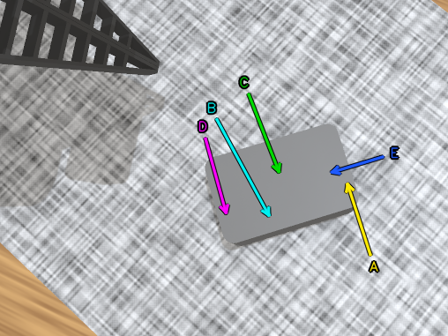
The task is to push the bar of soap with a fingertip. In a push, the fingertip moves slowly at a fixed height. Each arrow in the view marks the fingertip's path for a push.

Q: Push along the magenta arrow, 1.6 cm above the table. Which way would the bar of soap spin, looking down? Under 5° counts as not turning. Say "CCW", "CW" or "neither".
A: CCW
